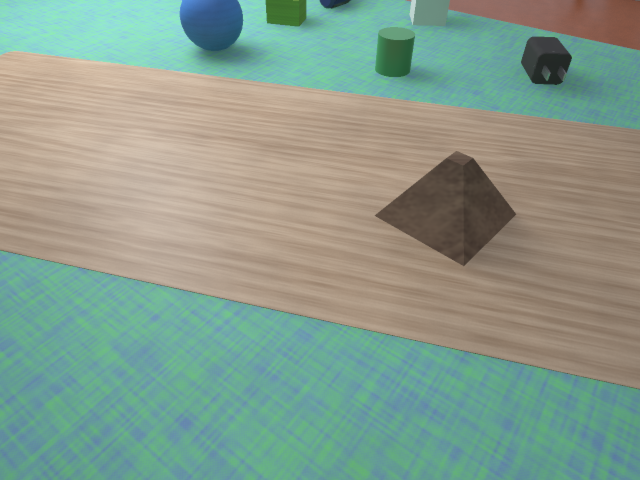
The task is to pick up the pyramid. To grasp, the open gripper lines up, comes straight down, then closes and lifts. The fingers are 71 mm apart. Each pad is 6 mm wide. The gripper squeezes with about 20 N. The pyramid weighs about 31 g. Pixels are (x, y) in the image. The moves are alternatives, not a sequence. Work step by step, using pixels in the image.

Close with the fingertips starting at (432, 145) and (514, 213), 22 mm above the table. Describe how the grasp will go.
Way in: clear.
The fingers overlap it by 12 mm from their tips.
They meet a corner or a slope.
That's too steep for friction to hold.
Answer: It slips out of the fingers as they lift.

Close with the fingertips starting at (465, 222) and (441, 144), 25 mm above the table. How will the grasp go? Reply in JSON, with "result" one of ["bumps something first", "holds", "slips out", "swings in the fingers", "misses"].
Way in: clear.
The fingers overlap it by 13 mm from their tips.
They meet a corner or a slope.
That's too steep for friction to hold.
Answer: {"result": "slips out"}
